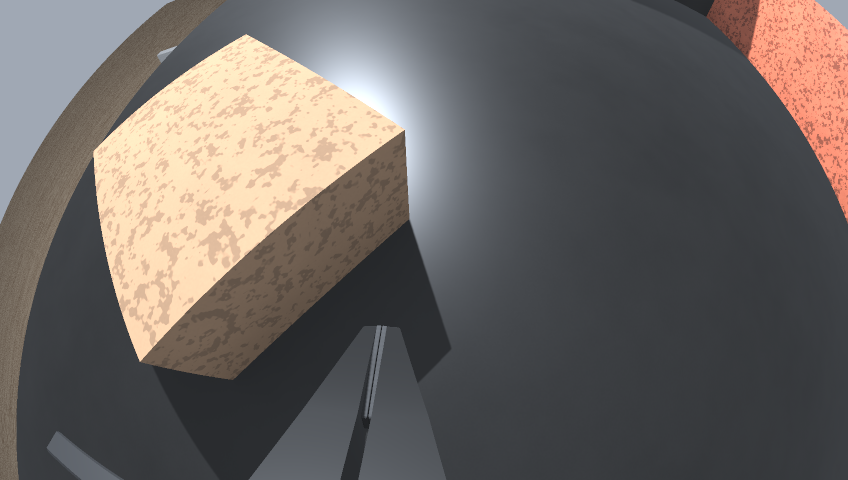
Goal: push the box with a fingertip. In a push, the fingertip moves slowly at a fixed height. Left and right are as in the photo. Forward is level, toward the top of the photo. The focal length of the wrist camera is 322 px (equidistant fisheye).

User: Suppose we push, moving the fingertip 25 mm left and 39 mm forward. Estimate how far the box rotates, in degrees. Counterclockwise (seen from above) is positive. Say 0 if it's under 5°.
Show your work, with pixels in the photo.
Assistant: The push goes from [382, 332] to [311, 203].
In the photo, it goes mostly up.
The center of mass is at [222, 177]. Projected to the push's height, it's at [218, 171].
The push's line passes right of the center of mass.
Pushing up, right of the center of mass, turns it counterclockwise.
Answer: 6
